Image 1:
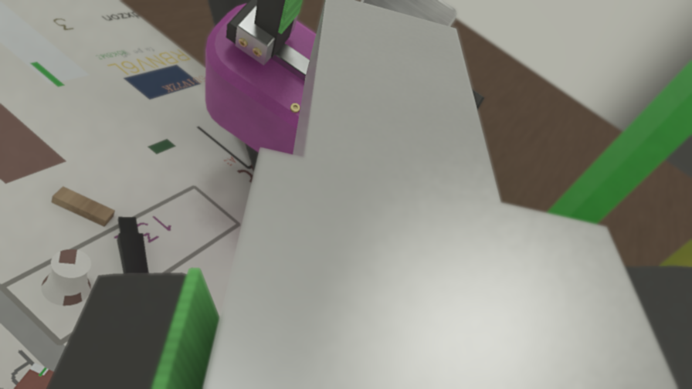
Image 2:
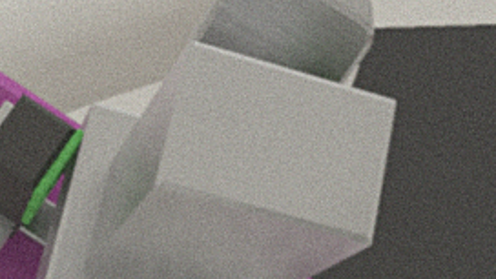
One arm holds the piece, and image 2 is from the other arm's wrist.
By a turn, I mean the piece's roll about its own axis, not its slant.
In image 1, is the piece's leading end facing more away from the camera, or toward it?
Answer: away
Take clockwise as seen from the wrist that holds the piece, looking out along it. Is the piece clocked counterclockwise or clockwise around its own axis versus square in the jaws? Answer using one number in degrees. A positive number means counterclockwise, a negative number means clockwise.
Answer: -19
